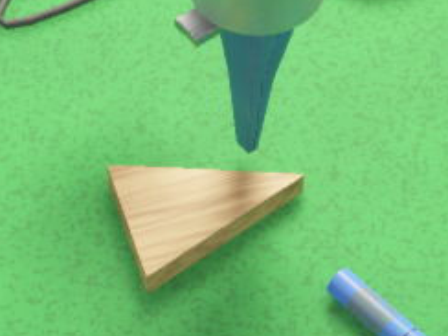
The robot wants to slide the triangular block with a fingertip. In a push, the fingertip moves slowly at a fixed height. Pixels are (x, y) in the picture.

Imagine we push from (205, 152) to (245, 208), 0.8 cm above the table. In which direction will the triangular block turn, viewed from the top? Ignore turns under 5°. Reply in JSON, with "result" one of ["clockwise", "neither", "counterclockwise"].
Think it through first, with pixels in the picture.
In the picture, it goes mostly down.
The center of mass is at (186, 213).
The push's line passes right of the center of mass.
Pushing down, right of the center of mass, turns it clockwise.
Answer: {"result": "clockwise"}
